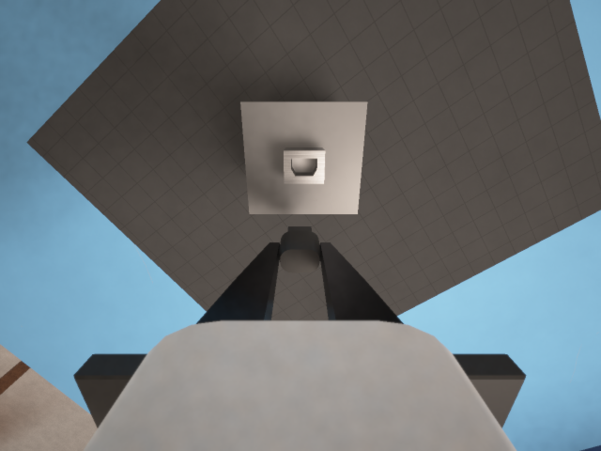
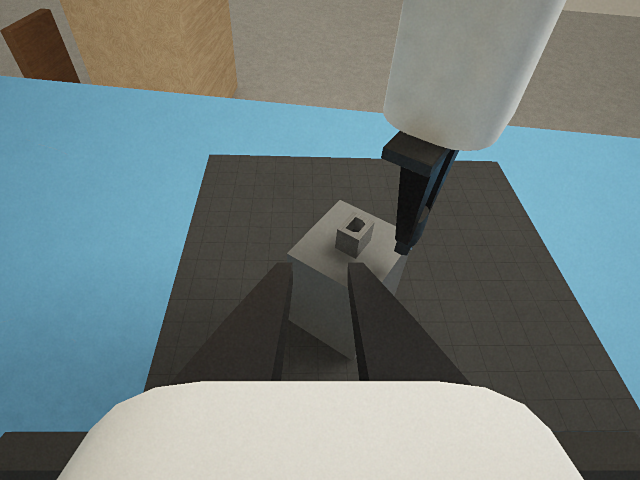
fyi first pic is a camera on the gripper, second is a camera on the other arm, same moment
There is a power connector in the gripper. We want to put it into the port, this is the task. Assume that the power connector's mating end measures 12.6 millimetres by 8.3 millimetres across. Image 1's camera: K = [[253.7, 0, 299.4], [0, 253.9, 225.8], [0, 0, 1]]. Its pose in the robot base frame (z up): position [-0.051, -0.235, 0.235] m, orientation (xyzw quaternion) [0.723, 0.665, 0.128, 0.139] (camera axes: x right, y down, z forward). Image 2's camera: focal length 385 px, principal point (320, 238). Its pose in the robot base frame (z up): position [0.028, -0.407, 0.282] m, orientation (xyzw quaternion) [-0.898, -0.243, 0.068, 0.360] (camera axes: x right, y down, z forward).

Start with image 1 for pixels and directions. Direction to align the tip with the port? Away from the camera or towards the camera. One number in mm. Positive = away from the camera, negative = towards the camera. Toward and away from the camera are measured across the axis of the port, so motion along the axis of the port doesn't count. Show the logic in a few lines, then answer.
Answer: Image 1: tip at (299, 233), port at (304, 167)
Image 2: tip at (404, 248), port at (356, 225)
Let g be the gap along the axis, d the offset away from image 1's camera, and s the offset to the right in image 1
s ≈ -3.3 mm
In image 1 it looks 34.9 mm out along the axis: 0.15 g + 0.99 d + 0.08 s = 34.9
In image 2 it looks -9.1 mm out along the axis: 0.71 g - 0.26 d + 0.65 s = -9.1
Solving: g = 3.0 mm, d = 35.1 mm
Answer: -35.1
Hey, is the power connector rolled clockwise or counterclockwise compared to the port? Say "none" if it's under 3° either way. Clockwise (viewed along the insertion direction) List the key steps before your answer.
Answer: Across its tip, its midline runs from (288, 233) to (311, 233)
Matched to the port, that would run from (288, 233) to (311, 233)
So it's rolled about 0°
Answer: none
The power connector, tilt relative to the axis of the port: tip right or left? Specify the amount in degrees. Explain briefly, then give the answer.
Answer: Tip at (299, 233)
30 mm back along its center line: (299, 260)
If it were straight, that would be at (299, 259)
The difference has a component of 0.2 px right
At about 2.26 px/mm, that's 0.2 / 2.26 = 0.1 mm
Its tail end leans asin(0.1 / 30) = 0° that way
Answer: 0°
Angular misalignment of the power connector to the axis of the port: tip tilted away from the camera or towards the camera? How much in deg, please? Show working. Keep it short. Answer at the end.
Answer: If it were straight, the power connector would be seen about 23° from end-on
It's seen about 24° from end-on
Its tail end leans 24 - 23 = 1° away from the camera, so its tip points towards the camera
Answer: Towards, 1°
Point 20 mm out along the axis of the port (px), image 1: (304, 174)
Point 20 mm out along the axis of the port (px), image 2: (360, 202)
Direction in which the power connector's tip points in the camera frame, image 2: [-0.06, 0.68, 0.73]
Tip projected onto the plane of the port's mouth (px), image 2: (403, 251)
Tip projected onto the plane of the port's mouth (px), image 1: (299, 231)
